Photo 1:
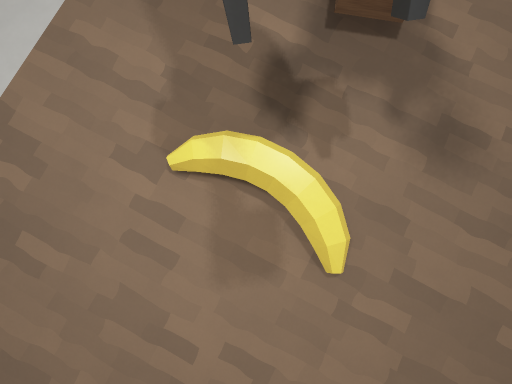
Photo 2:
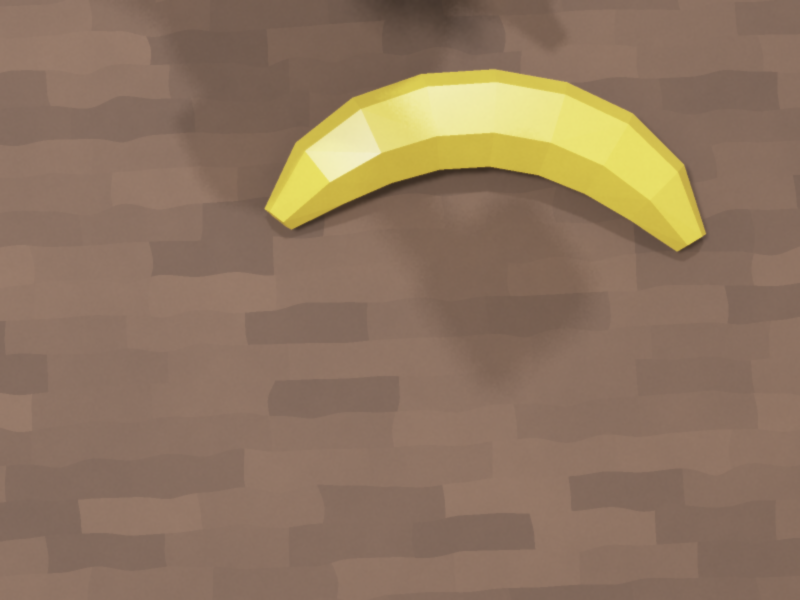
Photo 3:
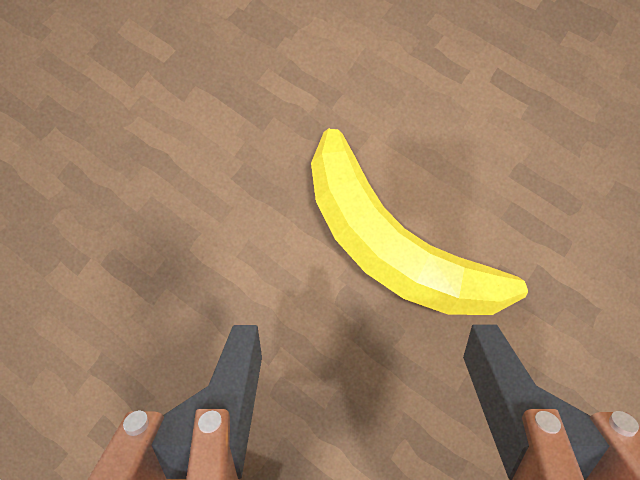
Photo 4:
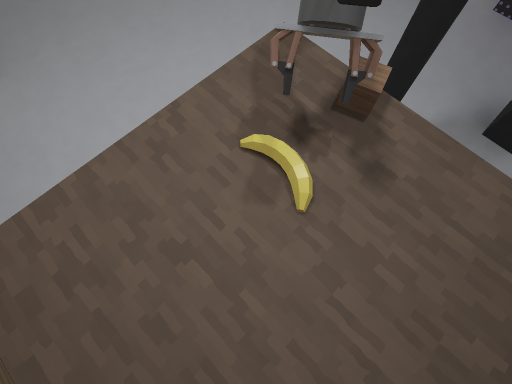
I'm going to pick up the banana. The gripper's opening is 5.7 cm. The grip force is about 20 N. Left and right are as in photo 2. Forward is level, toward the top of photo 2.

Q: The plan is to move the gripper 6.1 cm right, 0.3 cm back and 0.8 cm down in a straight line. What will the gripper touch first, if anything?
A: Nothing
